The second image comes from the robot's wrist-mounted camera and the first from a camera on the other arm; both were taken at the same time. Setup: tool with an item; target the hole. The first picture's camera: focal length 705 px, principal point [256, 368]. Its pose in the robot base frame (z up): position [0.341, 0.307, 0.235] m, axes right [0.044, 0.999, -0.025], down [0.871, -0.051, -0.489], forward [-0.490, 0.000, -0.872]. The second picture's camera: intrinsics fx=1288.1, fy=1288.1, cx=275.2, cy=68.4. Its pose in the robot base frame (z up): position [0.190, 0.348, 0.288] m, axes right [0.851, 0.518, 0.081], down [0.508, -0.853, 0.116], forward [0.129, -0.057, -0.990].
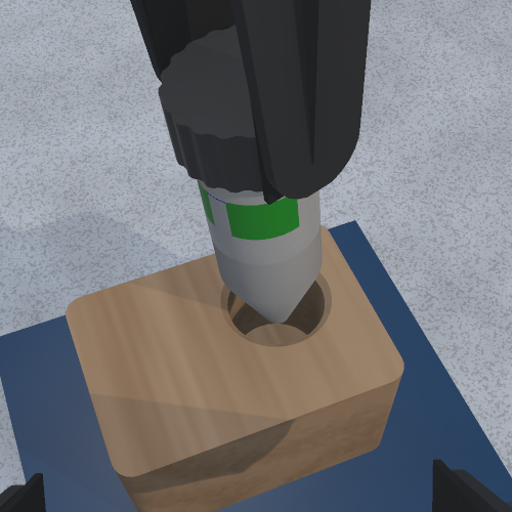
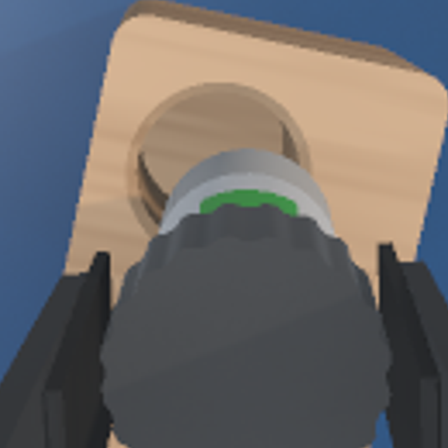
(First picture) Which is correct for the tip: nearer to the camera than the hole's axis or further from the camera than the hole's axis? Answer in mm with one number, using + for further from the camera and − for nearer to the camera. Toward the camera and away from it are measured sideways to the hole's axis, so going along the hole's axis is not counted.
-5.7
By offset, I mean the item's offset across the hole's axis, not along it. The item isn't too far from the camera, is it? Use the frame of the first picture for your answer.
No, it isn't.
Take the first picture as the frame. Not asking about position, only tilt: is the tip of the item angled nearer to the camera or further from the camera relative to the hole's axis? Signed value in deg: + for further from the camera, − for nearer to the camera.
-1
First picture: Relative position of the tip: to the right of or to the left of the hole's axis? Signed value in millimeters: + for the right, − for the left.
0.5
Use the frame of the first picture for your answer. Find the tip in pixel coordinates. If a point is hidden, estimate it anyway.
[277, 313]
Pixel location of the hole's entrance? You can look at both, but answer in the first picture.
[276, 299]
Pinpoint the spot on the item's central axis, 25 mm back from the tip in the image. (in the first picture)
[270, 259]
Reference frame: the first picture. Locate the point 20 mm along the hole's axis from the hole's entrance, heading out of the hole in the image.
[276, 256]
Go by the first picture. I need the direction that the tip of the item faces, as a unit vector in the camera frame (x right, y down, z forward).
[0.11, 0.50, 0.86]
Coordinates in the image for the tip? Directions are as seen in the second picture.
[247, 190]
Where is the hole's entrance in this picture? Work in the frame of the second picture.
[219, 174]
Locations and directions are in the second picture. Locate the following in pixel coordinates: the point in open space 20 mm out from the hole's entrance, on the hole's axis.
[223, 198]
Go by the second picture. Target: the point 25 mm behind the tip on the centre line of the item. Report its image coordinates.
[247, 232]
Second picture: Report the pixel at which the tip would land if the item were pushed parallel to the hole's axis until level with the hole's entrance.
[247, 189]
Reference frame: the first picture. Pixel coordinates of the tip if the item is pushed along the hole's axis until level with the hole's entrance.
[277, 315]
